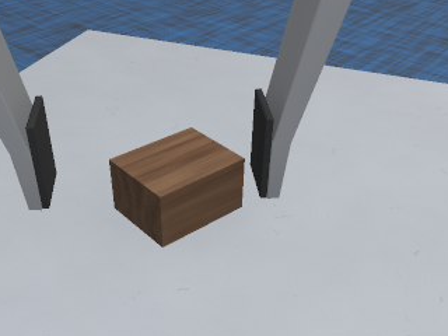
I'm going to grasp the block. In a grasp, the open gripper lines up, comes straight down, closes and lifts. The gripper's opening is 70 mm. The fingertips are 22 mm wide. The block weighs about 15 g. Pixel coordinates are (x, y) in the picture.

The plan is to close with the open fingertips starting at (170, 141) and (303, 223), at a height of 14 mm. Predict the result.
It's held firmly, and lifts cleanly.
